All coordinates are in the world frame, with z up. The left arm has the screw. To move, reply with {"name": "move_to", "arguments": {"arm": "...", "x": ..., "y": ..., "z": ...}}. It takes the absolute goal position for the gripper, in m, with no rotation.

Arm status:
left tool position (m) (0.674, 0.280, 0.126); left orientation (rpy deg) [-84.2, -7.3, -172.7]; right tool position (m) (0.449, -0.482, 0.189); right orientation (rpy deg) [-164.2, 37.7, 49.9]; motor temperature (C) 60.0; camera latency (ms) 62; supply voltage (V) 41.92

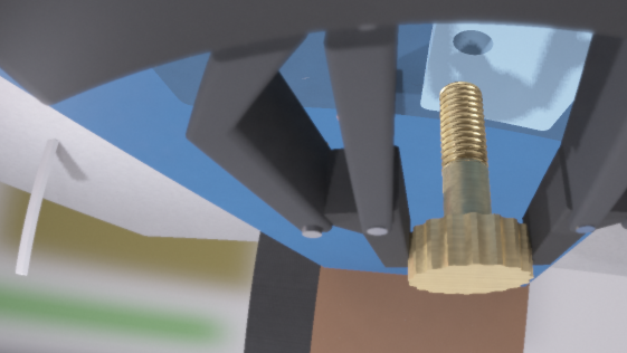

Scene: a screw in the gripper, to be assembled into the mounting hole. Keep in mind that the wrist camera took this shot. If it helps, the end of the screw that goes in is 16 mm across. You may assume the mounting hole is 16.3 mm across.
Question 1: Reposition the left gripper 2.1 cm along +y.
{"name": "move_to", "arguments": {"arm": "left", "x": 0.674, "y": 0.301, "z": 0.126}}
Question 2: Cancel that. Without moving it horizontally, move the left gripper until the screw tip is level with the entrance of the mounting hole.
{"name": "move_to", "arguments": {"arm": "left", "x": 0.674, "y": 0.280, "z": 0.098}}
